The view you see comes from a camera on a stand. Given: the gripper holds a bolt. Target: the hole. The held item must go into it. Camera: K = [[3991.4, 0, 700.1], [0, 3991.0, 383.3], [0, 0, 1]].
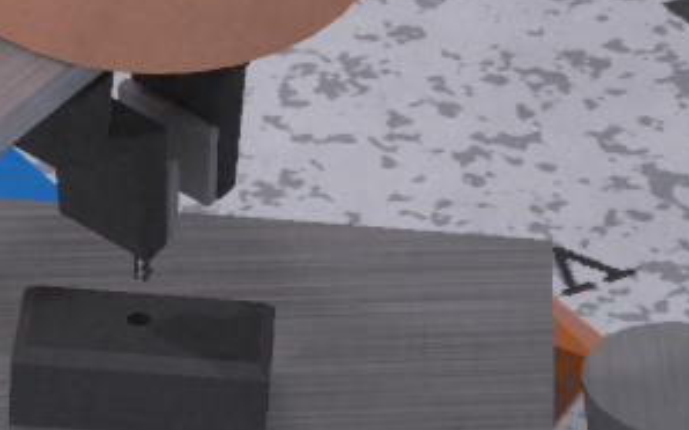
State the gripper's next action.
It's lined up and straight, so slide it straight in.

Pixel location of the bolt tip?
x=142, y=277

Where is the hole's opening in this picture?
x=139, y=319

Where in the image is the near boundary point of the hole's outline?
x=139, y=326

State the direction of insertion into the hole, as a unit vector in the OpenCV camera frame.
[-0.11, 0.83, 0.55]

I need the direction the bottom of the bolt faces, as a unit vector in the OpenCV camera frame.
[-0.12, 0.83, 0.55]

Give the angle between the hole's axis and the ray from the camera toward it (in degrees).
57

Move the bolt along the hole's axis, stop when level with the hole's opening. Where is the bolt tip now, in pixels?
x=140, y=320

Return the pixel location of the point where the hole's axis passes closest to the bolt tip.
x=141, y=276
